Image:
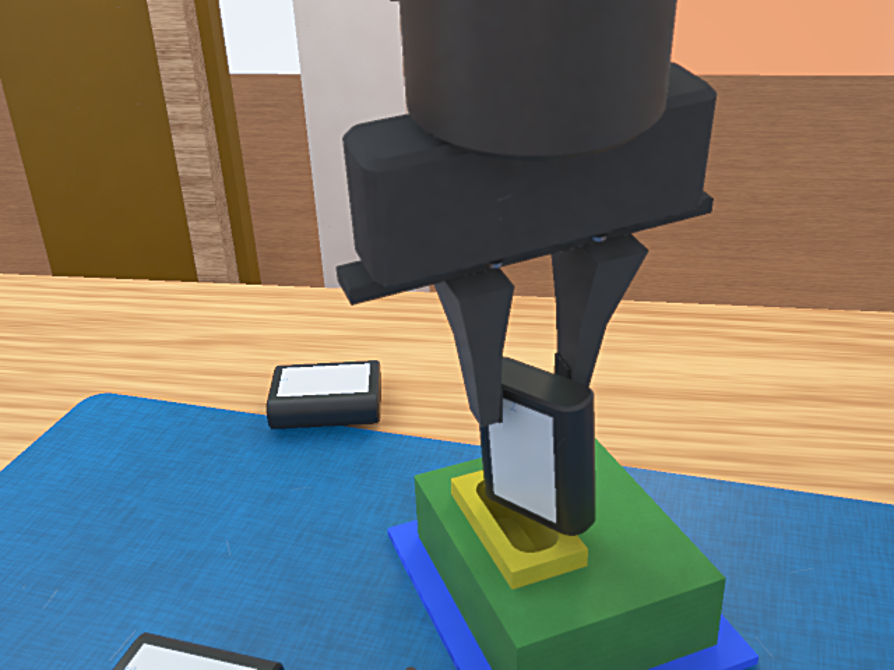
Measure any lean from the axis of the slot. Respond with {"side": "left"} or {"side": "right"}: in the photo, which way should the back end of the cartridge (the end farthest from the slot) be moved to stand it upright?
{"side": "right"}
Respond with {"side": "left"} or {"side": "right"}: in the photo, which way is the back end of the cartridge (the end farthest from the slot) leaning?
{"side": "left"}
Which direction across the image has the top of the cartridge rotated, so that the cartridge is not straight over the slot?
Left
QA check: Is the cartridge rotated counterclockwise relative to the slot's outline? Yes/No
Yes
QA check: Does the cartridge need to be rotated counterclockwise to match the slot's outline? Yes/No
No
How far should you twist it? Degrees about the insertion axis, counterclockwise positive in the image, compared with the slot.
-28.0
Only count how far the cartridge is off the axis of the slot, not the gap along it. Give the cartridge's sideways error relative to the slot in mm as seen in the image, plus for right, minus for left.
+8.5 mm
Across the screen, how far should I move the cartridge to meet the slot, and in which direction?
8.5 mm to the left
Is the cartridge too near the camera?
No
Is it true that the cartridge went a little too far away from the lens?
Yes
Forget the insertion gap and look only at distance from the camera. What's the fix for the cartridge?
Move it toward the camera.
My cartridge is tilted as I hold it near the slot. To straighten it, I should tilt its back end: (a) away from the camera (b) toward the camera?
a
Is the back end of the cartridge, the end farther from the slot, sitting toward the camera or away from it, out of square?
Toward the camera
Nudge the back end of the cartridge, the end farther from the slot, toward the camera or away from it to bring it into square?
Away from it
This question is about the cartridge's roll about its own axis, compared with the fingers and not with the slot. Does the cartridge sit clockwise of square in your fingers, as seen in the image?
No
